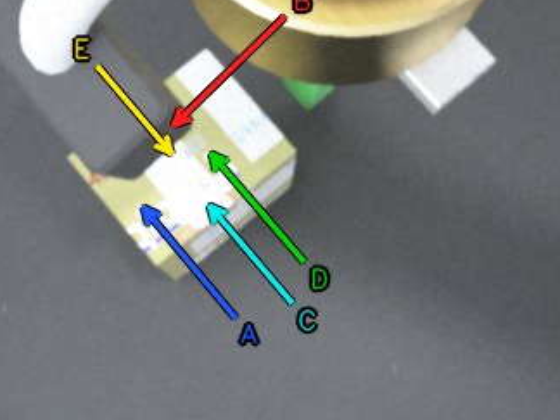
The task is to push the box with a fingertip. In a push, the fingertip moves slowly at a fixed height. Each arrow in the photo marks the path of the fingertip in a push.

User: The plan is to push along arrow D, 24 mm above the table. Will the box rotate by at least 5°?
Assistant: Yes
